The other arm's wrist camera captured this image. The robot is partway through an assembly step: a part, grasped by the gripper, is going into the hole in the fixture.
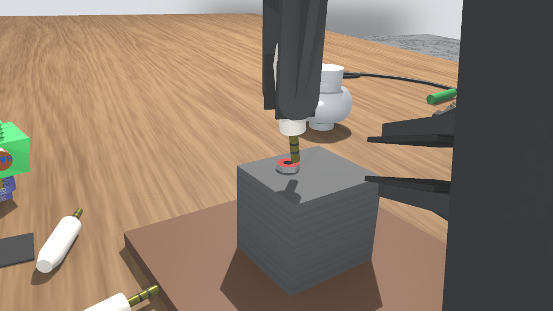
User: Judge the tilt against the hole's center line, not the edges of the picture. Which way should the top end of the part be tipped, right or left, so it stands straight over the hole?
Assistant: It should be tipped right.
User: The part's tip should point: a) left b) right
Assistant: a
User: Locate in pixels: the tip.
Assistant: (295, 161)
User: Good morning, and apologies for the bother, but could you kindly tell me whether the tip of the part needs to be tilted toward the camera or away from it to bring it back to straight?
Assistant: Toward
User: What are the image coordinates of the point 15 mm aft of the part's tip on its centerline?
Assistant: (292, 127)
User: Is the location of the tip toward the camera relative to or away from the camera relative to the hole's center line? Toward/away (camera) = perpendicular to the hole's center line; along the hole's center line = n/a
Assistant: toward
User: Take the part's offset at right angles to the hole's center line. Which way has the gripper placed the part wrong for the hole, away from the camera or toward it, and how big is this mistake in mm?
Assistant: Toward the camera, 6.4 mm.
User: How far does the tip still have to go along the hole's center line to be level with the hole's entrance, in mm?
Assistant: 3.6 mm
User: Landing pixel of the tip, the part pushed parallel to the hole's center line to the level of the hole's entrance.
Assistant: (295, 169)
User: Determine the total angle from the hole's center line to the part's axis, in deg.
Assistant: 11°
